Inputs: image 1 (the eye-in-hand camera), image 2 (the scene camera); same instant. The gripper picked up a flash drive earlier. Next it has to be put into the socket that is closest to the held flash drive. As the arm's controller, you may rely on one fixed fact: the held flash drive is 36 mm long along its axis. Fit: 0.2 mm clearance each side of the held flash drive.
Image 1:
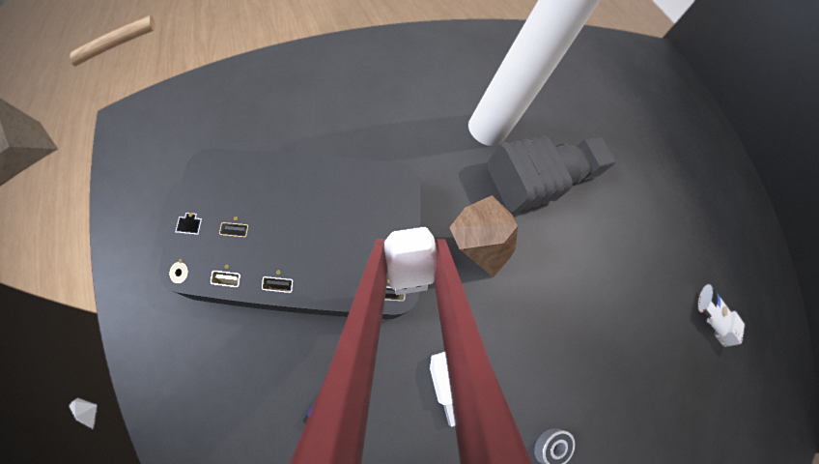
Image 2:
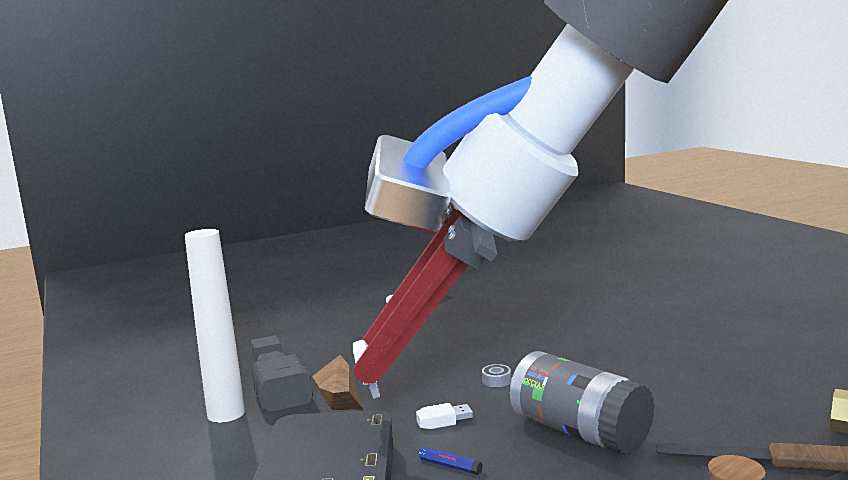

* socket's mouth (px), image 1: [389, 293]
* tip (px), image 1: [410, 287]
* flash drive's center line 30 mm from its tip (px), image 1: [410, 249]
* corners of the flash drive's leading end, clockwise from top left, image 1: [394, 284], [425, 279], [427, 290], [396, 295]
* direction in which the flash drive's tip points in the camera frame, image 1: [0.00, 0.52, 0.85]
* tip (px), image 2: [375, 392]
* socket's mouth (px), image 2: [376, 419]
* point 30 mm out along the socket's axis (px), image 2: [373, 375]
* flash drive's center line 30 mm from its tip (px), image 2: [361, 353]
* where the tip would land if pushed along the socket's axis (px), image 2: [377, 415]
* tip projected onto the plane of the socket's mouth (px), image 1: [403, 294]
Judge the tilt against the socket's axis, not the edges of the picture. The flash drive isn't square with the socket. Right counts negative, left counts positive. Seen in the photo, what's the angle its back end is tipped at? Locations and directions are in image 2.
12°
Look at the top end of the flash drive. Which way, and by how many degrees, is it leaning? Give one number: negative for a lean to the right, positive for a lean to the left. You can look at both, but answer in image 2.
+12°
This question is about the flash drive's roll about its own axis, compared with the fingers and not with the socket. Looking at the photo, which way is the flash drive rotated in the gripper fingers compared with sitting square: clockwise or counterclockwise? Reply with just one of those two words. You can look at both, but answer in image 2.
counterclockwise
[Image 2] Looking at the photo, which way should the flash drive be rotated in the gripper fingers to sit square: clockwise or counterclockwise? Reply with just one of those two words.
clockwise
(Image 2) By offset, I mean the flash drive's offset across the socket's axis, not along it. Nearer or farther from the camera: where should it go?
nearer
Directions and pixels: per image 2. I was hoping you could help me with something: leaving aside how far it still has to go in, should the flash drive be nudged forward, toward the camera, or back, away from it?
forward
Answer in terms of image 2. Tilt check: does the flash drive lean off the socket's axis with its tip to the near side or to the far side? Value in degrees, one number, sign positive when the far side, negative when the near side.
10
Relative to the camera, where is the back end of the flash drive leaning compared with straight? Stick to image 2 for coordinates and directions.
Toward the camera
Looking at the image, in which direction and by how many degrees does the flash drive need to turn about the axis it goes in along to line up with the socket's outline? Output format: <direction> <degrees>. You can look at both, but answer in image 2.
clockwise 10
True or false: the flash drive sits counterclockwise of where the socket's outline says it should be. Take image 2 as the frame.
True.
